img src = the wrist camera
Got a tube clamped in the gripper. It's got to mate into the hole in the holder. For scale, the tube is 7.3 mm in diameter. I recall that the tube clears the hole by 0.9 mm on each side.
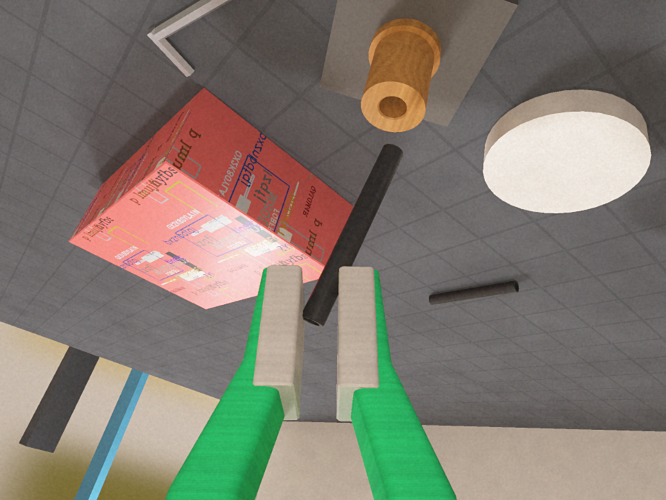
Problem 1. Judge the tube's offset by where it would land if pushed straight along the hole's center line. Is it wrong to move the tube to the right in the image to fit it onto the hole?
Yes
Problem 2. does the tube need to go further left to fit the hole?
yes
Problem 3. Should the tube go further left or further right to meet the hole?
left
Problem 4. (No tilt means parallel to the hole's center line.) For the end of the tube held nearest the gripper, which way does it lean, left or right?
left
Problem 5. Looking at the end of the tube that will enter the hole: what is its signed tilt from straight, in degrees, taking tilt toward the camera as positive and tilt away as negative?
8.4°
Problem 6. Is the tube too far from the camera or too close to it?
Too far from the camera, by 8.8 mm.
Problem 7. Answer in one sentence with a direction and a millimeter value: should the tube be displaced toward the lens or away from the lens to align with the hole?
It should be displaced 8.8 mm toward the lens.
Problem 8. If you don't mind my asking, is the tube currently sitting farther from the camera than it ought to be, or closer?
farther
